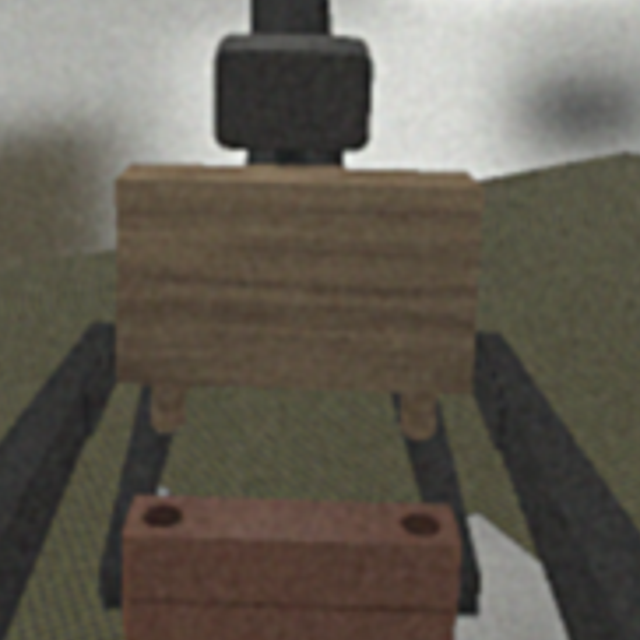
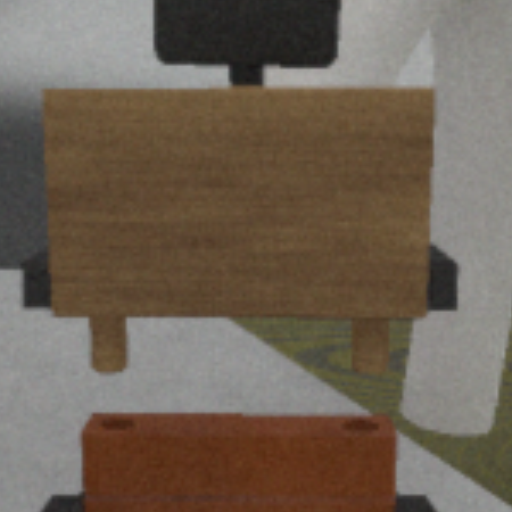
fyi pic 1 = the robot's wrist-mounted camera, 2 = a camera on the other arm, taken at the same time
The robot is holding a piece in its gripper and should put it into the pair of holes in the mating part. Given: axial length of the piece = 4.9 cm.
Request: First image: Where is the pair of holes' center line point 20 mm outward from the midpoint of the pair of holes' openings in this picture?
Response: (293, 415)
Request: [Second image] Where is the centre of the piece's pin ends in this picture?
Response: (239, 369)
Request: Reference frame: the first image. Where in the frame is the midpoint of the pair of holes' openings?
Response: (291, 519)
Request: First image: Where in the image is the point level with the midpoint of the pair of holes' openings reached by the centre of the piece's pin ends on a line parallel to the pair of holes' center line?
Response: (291, 493)
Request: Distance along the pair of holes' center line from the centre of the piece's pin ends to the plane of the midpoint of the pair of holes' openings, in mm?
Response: 13.2 mm
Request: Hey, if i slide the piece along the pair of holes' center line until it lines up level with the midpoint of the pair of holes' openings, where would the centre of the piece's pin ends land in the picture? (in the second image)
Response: (239, 439)
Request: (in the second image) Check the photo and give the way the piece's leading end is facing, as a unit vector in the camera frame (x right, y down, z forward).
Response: [0.00, 0.98, 0.20]
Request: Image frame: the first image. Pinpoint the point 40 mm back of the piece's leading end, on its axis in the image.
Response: (297, 221)
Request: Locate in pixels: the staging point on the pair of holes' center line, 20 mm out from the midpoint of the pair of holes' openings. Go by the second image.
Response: (239, 322)
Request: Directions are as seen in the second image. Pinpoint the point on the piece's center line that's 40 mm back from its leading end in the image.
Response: (238, 142)
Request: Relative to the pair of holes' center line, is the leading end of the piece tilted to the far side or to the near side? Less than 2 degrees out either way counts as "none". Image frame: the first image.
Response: none
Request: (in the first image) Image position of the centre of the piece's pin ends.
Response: (292, 428)
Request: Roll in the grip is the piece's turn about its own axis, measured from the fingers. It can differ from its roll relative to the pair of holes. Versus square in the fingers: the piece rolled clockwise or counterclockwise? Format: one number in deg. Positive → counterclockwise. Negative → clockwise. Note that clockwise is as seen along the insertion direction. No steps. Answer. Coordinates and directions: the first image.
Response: 0
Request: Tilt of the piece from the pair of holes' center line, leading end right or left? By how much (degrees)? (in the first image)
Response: 0 degrees
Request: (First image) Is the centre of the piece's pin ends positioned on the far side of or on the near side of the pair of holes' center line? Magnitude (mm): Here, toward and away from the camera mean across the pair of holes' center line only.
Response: far side, 8.3 mm
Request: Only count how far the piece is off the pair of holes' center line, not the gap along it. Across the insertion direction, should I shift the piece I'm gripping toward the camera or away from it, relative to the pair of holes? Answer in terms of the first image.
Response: I should shift it toward the camera.
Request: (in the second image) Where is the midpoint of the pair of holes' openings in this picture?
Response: (239, 424)
